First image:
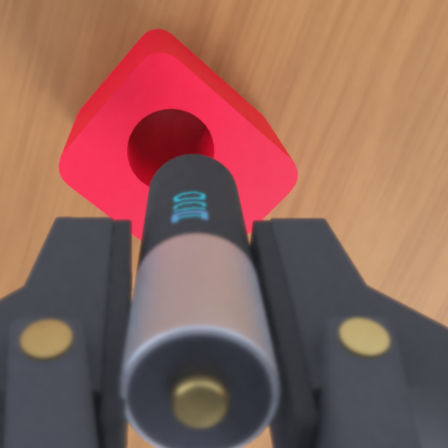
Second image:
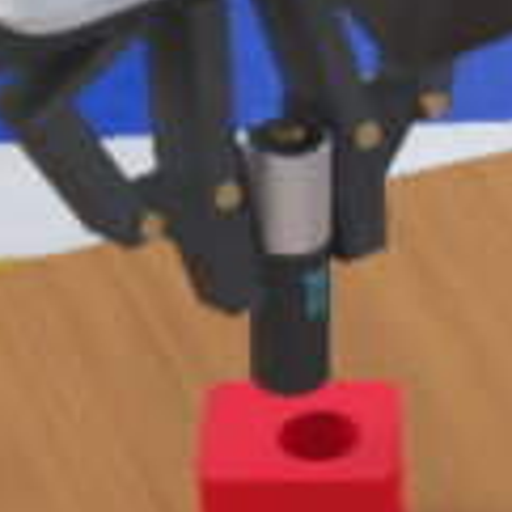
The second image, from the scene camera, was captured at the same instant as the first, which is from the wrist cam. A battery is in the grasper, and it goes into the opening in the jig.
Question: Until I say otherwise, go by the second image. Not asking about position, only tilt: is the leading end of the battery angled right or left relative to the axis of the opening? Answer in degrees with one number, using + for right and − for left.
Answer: -3

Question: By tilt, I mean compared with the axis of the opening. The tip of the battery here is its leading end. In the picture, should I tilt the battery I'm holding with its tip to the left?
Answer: No

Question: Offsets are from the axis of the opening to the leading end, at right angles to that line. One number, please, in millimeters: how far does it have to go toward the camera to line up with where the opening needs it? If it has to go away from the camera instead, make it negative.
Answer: +0.8 mm

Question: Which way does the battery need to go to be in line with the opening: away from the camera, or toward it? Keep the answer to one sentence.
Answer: It needs to go toward the camera.

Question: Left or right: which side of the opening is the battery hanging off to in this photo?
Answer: left

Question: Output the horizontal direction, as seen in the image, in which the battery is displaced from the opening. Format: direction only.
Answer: left

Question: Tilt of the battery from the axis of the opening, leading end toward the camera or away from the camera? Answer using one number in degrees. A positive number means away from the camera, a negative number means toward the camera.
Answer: -1
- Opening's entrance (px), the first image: (170, 151)
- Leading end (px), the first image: (193, 196)
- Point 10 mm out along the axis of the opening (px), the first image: (172, 170)
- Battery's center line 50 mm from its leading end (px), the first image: (199, 397)
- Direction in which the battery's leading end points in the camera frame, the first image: [0.00, -0.36, 0.93]
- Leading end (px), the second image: (290, 375)
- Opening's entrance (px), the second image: (319, 435)
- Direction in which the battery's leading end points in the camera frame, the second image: [-0.07, 0.82, 0.57]
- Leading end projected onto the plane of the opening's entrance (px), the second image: (294, 434)
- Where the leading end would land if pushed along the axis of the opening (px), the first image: (188, 168)

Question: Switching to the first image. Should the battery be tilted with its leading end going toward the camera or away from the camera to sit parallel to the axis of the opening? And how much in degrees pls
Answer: Toward, 1 deg
